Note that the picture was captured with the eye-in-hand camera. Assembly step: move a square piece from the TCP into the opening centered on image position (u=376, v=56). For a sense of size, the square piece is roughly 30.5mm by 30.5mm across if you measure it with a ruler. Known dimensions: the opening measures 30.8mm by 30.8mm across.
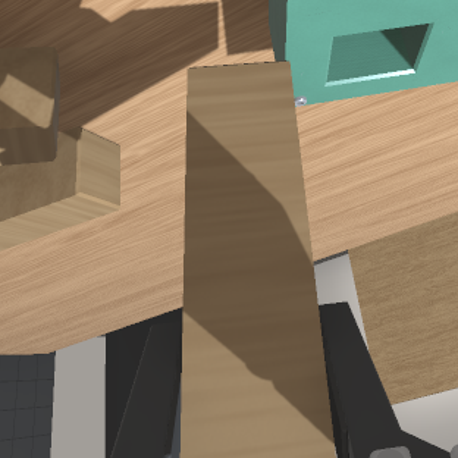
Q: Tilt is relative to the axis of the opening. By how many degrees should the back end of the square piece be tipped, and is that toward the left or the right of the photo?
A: 3°, toward the right.
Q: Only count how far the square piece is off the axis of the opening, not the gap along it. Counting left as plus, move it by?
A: -44.9 mm
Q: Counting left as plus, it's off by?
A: 44.9 mm
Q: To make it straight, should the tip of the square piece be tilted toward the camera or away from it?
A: The tip should be tilted 7° toward the camera.
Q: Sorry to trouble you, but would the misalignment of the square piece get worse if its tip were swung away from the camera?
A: Yes
